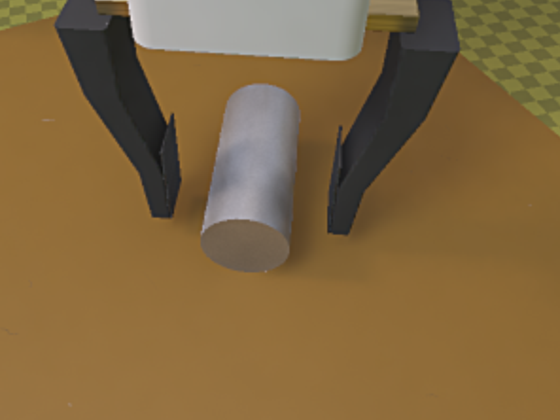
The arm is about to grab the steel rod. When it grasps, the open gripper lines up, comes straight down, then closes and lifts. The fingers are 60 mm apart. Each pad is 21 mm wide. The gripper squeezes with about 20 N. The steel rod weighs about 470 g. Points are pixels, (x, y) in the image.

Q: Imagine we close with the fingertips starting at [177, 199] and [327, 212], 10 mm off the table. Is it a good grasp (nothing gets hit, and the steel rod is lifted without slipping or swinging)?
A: Yes.
